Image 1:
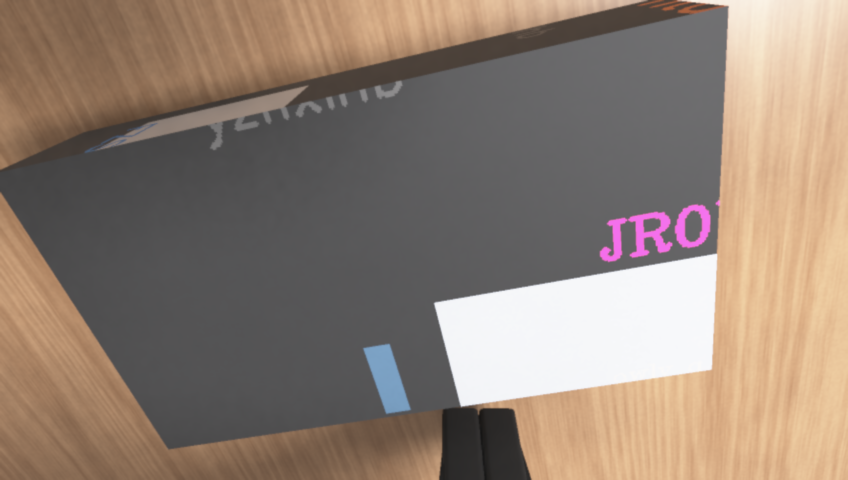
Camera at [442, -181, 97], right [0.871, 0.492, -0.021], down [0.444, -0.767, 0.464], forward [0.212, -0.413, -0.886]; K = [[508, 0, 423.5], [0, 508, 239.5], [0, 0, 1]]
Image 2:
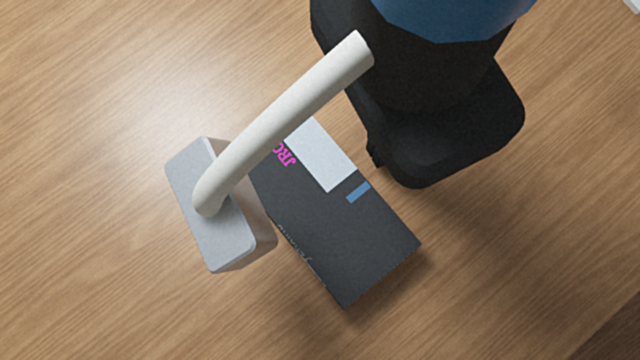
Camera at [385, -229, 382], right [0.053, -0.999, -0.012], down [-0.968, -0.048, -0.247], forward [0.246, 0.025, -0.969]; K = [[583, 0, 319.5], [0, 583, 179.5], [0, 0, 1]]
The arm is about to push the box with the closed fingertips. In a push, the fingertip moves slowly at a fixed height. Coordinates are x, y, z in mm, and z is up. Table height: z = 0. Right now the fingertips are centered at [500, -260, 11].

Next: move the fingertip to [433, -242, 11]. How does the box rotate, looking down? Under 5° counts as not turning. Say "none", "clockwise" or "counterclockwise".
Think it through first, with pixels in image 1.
The push goes from [476, 436] to [234, 254].
In image 1, it goes mostly left.
The center of mass is at [387, 246].
The push's line passes below the center of mass.
Pushing left, below the center of mass, turns it clockwise.
Answer: clockwise
